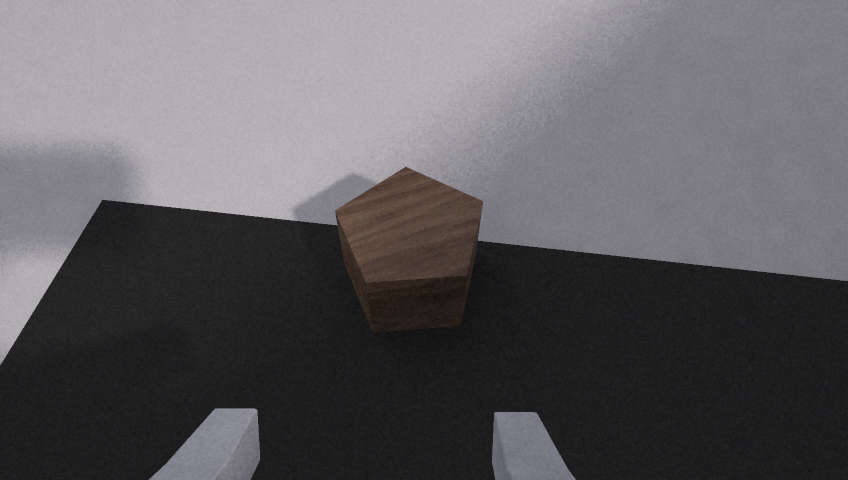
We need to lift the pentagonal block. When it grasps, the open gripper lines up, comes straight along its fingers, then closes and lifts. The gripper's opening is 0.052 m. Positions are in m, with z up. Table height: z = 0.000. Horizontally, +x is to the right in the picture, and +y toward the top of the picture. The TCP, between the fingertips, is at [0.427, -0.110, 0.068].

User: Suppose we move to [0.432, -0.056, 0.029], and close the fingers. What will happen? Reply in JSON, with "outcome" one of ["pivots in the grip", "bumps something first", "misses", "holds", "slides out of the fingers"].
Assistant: {"outcome": "misses"}

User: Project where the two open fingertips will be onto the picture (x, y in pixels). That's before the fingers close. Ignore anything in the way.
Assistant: [329, 310] and [486, 312]

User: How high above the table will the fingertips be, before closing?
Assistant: 0.029 m
